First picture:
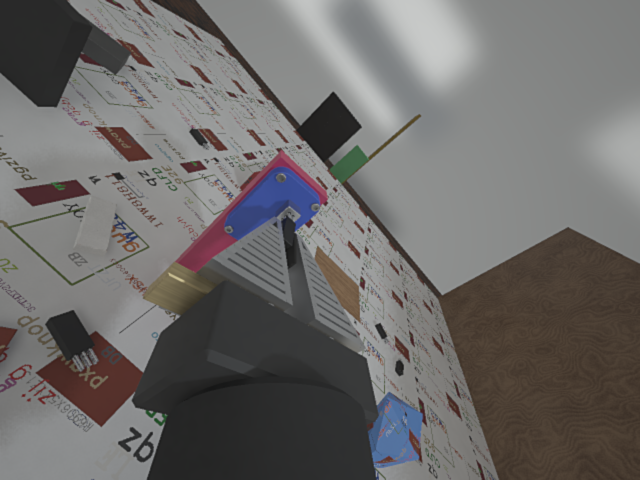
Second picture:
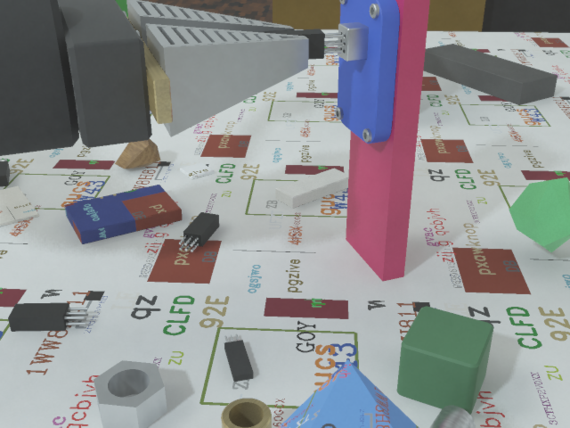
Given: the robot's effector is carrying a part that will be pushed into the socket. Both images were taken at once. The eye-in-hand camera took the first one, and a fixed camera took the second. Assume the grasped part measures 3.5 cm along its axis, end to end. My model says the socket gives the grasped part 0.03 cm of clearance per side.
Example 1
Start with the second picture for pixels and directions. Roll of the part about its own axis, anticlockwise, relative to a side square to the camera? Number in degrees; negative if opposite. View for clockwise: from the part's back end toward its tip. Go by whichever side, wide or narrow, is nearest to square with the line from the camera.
-16
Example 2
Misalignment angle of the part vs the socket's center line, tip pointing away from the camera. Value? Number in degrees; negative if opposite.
-8
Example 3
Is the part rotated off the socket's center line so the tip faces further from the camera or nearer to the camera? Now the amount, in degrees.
Nearer, 8°
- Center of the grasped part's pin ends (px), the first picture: [287, 218]
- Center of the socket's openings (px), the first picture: [287, 218]
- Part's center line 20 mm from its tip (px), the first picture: [283, 233]
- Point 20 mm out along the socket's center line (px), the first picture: [287, 235]
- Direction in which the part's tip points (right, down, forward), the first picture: [0.02, -0.55, 0.84]
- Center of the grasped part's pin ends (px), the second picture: [341, 42]
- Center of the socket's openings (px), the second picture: [342, 42]
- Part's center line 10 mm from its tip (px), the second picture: [320, 43]
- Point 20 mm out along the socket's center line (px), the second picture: [302, 46]
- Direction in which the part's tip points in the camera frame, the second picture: [0.98, -0.10, 0.19]
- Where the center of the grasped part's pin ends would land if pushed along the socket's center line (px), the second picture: [342, 42]
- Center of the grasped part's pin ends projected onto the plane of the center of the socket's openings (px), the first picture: [287, 217]
